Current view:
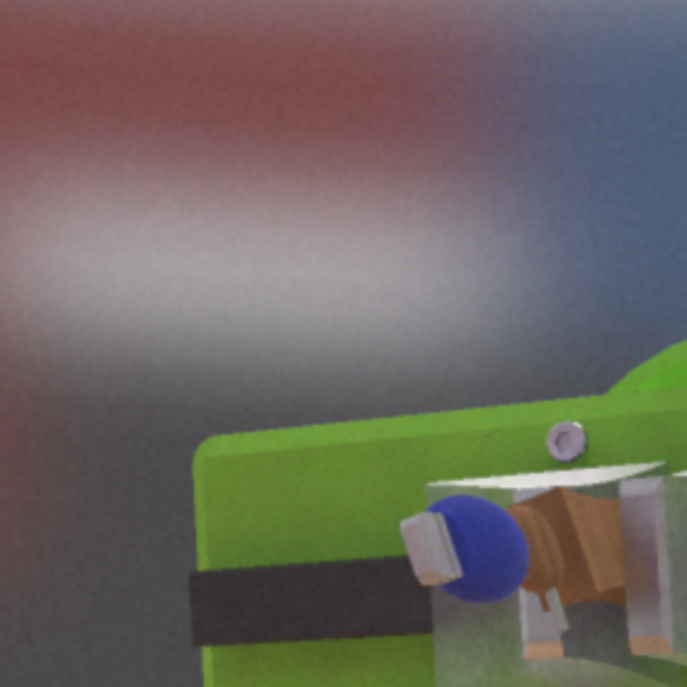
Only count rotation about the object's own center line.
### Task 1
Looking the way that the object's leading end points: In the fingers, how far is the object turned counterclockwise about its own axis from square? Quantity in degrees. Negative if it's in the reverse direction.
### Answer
-16
